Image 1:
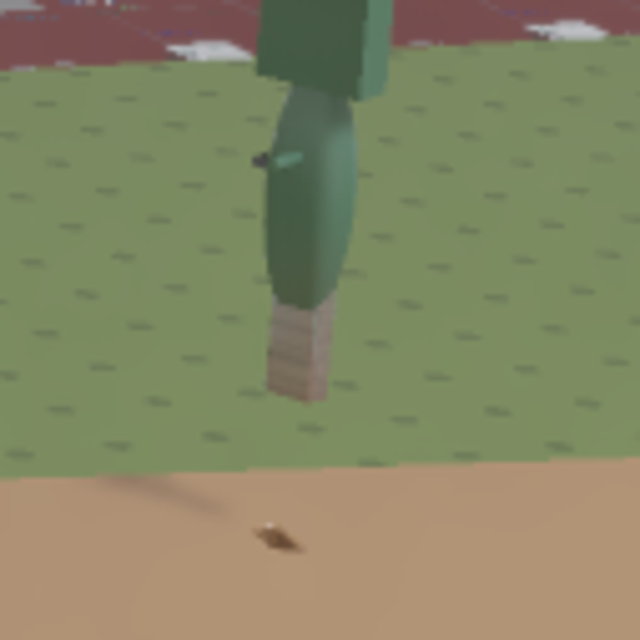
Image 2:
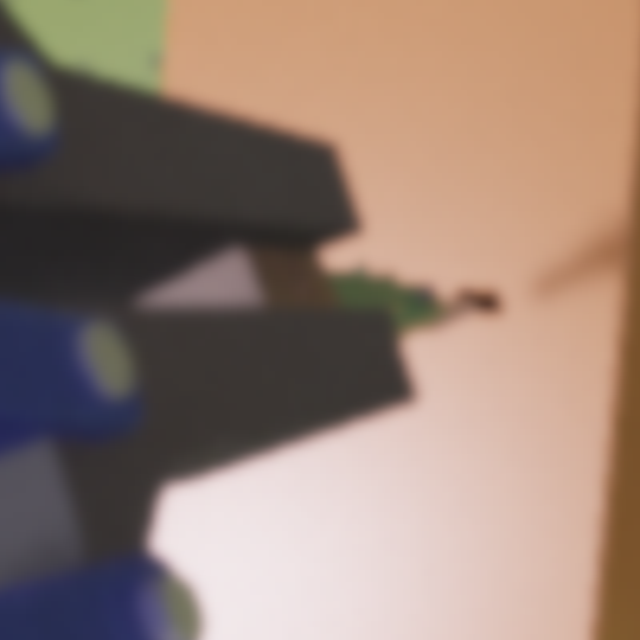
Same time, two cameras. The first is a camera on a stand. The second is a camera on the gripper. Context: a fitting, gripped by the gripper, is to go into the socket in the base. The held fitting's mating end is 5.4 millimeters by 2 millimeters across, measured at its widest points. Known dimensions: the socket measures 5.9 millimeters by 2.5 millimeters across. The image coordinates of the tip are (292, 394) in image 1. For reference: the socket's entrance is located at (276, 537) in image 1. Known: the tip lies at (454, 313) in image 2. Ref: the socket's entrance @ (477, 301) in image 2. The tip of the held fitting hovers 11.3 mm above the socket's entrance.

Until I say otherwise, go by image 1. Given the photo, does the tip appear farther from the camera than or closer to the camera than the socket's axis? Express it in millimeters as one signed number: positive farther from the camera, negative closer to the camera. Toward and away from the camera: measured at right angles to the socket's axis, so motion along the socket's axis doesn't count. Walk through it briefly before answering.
Image 1: tip at (292, 394), socket at (276, 537)
Image 2: tip at (454, 313), socket at (477, 301)
Let g be the gap along the axis, d the offset away from image 1's camera, and s the offset to the right in image 1
s ≈ -0.1 mm
In image 1 it looks 11.4 mm out along the axis: 0.95 g + 0.32 d = 11.4
In image 2 it looks 2.5 mm out along the axis: 0.35 g - 0.76 d + 0.54 s = 2.5
Solving: g = 11.4 mm, d = 1.9 mm
So: +1.9
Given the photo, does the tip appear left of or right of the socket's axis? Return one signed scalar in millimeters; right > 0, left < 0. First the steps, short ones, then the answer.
Tip at (292, 394), socket at (276, 537)
Gap along the axis ≈ 11.3 mm
Pushed straight in, it lands at (276, 529)
Its miss has a component of 1.4 px left
Scale that way ≈ 12.46 px/mm
Offset = 1.4 / 12.46 = 0.1 mm
So: -0.1
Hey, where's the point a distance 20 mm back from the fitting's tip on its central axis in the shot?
(314, 150)
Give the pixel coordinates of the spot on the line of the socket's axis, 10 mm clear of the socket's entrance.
(291, 418)
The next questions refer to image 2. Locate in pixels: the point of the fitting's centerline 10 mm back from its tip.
(418, 312)
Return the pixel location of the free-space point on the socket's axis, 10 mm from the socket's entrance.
(444, 304)
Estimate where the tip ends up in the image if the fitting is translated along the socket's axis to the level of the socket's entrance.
(492, 309)
